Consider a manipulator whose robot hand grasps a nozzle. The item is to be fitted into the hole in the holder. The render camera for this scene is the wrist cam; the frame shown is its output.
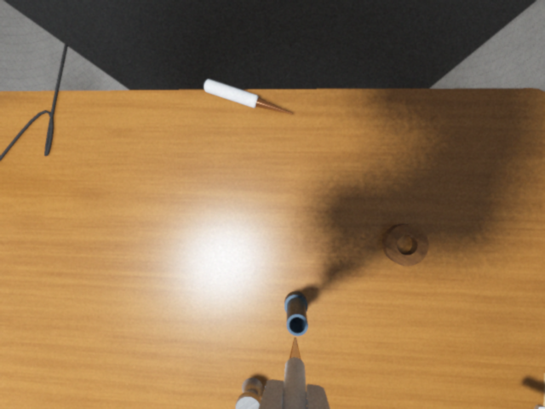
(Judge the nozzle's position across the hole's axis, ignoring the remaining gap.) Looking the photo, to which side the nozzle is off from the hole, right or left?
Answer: Left

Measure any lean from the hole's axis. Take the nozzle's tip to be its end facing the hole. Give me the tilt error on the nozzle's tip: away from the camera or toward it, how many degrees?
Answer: Away from the camera, 3°

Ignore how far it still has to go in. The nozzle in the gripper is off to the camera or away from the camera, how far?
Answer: Away from the camera, 2.9 mm.

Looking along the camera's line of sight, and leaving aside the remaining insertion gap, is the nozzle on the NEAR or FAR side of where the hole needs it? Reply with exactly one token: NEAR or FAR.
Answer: FAR

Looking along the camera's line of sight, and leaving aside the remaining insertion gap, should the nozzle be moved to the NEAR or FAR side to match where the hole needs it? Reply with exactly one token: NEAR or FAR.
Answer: NEAR
